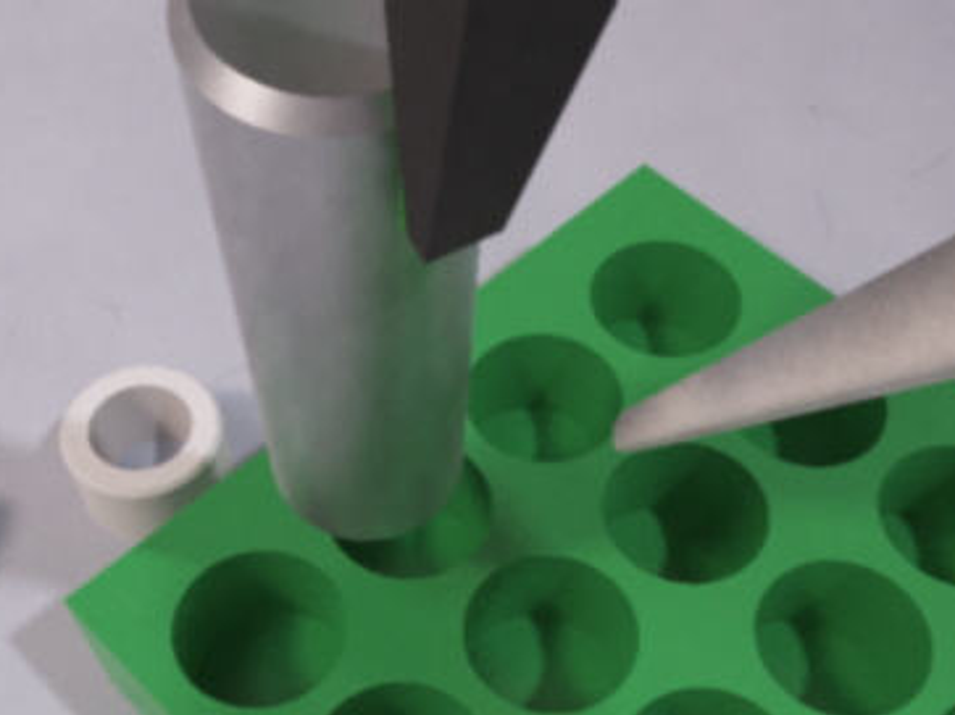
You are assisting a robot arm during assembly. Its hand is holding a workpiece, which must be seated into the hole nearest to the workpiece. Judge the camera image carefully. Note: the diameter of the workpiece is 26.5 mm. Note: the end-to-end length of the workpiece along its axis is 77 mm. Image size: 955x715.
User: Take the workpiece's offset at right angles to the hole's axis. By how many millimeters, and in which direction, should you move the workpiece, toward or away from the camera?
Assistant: 7.2 mm away from the camera

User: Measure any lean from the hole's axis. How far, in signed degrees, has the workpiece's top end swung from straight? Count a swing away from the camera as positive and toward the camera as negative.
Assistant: -6°

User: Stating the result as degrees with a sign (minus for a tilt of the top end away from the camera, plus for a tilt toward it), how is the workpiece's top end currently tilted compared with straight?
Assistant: +6°

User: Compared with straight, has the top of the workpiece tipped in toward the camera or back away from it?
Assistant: It has tipped 6 degrees in toward the camera.

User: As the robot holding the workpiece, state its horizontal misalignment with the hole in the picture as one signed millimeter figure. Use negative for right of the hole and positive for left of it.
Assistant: +5.8 mm
